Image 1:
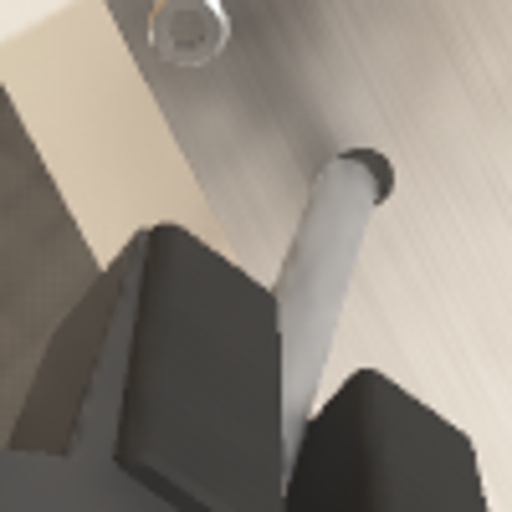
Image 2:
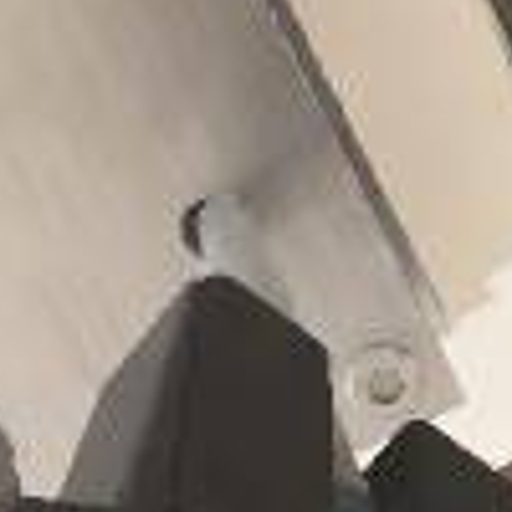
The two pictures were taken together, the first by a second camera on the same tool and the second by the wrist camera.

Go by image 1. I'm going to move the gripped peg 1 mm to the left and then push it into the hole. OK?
No. That move goes the wrong way. Tilt the gripped peg's tail end 8° to the right, pivoting on its tip. Move the gripped peg 1 mm to the right. Then slide it straight in.
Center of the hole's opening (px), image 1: [361, 179]
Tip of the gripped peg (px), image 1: [345, 188]
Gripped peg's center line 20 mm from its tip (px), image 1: [319, 263]
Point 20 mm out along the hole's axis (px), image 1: [372, 255]
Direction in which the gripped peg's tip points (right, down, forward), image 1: [0.13, -0.16, 0.98]
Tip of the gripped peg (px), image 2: [228, 223]
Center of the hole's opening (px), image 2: [212, 229]
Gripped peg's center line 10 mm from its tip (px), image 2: [241, 259]
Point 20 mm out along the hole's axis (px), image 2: [201, 305]
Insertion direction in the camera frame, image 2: [-0.01, -0.17, 0.99]
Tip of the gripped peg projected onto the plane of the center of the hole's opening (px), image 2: [228, 221]
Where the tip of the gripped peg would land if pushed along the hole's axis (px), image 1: [345, 186]
